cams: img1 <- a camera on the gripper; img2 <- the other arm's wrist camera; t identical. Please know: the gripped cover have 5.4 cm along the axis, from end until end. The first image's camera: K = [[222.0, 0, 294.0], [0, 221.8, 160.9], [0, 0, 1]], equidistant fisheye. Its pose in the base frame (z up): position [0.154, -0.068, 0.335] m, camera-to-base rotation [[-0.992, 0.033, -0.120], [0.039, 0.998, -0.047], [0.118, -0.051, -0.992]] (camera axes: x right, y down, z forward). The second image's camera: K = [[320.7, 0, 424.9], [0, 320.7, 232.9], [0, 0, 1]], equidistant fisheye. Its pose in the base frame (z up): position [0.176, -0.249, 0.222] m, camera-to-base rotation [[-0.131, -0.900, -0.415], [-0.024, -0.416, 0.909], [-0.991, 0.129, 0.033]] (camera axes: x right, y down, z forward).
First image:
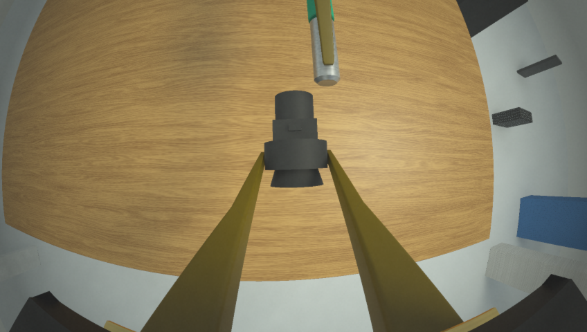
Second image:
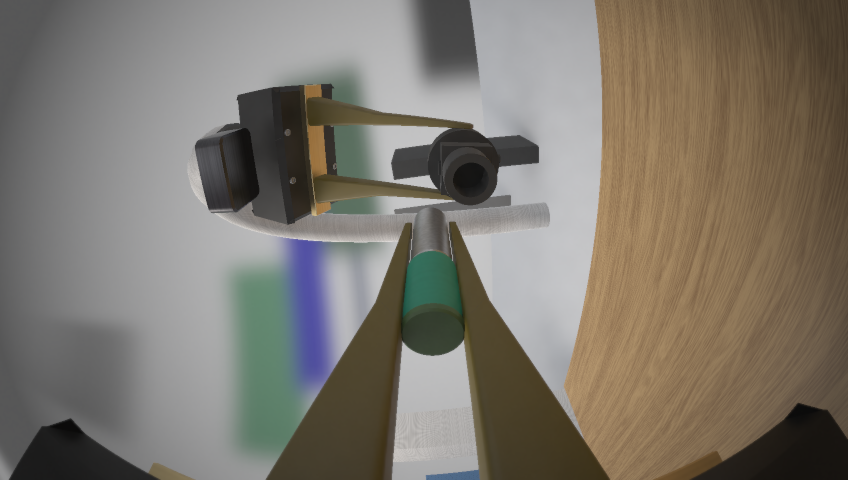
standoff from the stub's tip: 2 mm
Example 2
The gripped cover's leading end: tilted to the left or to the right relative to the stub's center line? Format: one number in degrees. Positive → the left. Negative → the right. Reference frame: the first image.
0
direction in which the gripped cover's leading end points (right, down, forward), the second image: [0.00, 0.42, -0.91]
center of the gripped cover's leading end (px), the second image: (471, 180)
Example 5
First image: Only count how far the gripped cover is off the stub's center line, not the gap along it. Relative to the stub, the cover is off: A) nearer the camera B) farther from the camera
B
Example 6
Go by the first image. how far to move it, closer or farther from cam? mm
closer, 16 mm
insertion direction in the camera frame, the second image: [0.00, 0.42, -0.91]
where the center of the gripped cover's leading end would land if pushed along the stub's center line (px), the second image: (471, 181)
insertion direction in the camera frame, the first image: [-0.04, -1.00, 0.02]
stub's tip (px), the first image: (327, 83)
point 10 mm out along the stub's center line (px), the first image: (328, 100)
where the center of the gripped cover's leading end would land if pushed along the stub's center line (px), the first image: (293, 93)
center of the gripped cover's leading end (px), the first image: (293, 96)
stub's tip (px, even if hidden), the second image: (430, 221)
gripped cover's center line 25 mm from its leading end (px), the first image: (295, 136)
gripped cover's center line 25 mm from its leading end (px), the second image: (464, 167)
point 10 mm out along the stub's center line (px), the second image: (430, 213)
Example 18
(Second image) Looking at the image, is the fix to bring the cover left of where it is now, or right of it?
The fix is to bring it left.
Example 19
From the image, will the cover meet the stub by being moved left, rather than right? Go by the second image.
Yes
